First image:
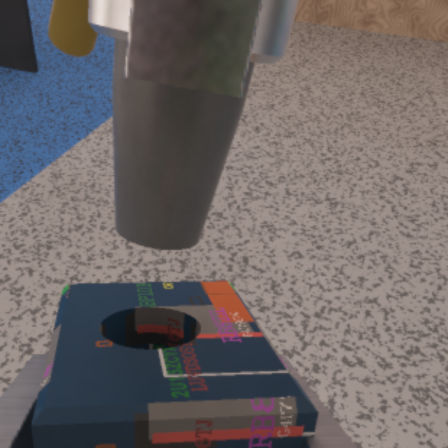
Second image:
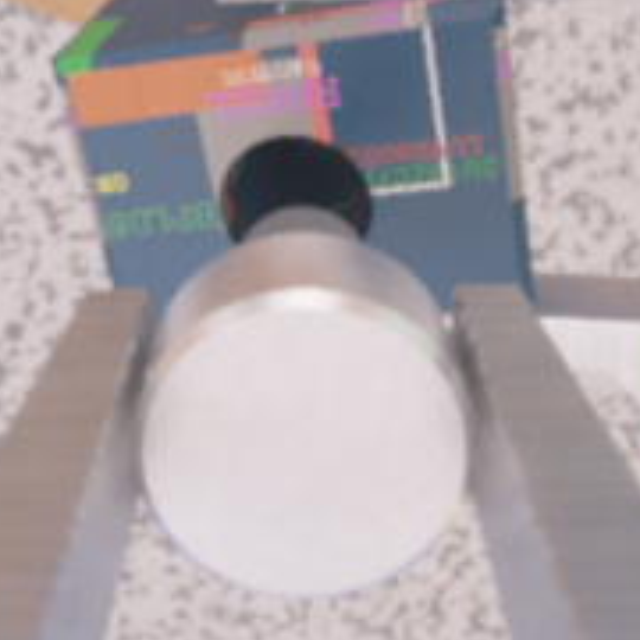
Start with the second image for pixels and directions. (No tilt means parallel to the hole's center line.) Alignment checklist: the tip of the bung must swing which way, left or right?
right

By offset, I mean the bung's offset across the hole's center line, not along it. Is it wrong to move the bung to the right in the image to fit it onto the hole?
Yes

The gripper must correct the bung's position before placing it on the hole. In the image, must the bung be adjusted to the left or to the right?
To the left

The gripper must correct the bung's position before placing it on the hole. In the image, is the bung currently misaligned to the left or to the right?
To the right

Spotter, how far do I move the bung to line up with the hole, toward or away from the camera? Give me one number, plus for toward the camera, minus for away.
-2.2 mm

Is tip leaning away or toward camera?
away

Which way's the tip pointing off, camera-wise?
Away from the camera.

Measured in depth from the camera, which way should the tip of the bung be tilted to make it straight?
Toward the camera
